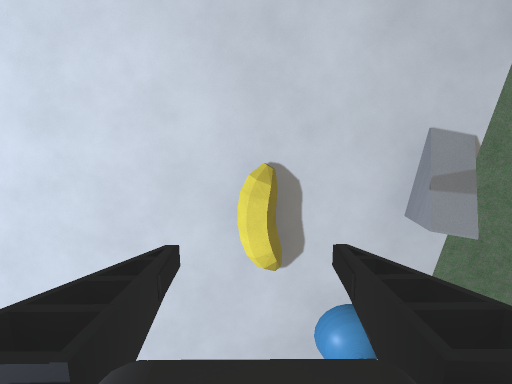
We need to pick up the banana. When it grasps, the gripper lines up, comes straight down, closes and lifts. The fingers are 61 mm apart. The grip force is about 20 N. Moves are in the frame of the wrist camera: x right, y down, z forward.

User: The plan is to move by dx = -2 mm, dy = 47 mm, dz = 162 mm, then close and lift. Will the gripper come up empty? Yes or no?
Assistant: Yes

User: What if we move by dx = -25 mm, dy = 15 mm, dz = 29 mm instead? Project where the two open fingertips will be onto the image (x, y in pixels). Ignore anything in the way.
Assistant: [144, 274] and [267, 273]

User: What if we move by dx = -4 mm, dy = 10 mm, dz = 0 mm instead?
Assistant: [169, 281] and [322, 280]
